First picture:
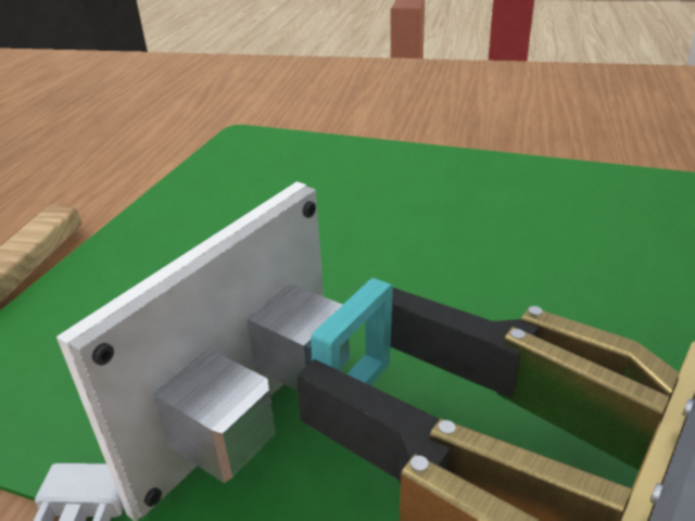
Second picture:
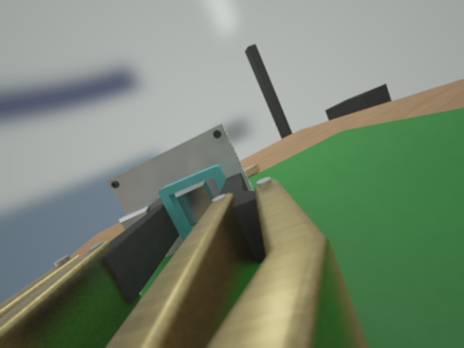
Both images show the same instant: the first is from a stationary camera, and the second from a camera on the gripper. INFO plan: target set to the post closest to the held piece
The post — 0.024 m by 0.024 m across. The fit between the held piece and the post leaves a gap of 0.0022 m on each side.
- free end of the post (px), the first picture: (332, 353)
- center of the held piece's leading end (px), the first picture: (344, 346)
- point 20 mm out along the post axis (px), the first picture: (381, 376)
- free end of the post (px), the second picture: (196, 205)
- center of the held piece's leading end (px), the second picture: (204, 203)
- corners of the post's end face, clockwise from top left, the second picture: (174, 197), (203, 185), (217, 213), (189, 225)
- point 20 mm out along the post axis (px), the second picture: (186, 219)
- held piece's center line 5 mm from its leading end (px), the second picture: (202, 206)
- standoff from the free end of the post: 1.0 mm
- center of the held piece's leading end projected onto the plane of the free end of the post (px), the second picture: (204, 202)
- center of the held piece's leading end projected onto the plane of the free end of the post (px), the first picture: (341, 345)
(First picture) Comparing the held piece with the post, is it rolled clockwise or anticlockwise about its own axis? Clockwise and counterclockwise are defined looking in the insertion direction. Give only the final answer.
clockwise
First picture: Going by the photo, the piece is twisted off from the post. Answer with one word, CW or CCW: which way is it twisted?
CW
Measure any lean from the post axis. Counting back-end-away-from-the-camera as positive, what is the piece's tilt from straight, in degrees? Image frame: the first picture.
2 degrees
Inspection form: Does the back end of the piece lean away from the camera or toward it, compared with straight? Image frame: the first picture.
The back end leans 2° away from the camera.
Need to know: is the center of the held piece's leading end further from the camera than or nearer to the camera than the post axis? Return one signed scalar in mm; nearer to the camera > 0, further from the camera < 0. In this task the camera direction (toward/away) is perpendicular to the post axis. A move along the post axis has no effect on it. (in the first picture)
-4.0
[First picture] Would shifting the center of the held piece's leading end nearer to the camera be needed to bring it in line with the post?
yes
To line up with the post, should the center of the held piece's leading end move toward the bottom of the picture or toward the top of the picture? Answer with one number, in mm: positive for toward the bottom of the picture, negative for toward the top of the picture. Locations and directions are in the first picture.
3.9
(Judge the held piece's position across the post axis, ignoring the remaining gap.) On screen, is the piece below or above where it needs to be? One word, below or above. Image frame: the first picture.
above
